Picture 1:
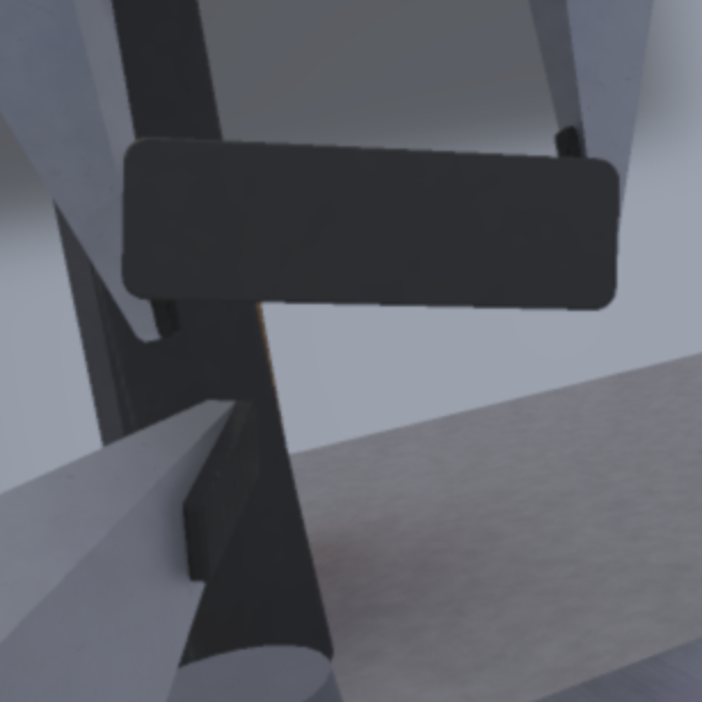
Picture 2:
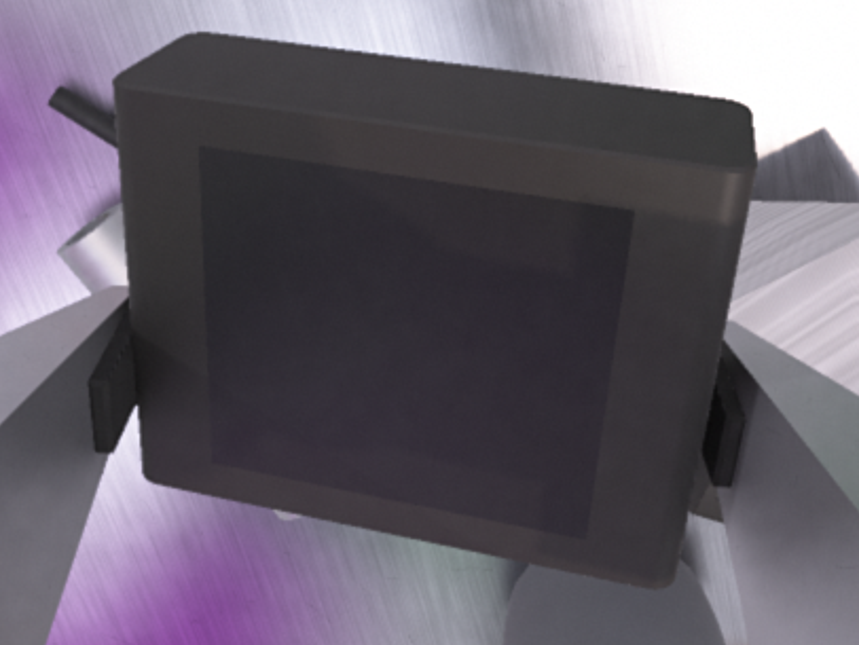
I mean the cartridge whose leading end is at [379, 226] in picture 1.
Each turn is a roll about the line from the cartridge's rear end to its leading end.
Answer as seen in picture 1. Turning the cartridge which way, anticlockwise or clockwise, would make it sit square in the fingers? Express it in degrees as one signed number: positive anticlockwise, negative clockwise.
12.4
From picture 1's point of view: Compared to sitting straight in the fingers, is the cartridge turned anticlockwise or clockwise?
Clockwise
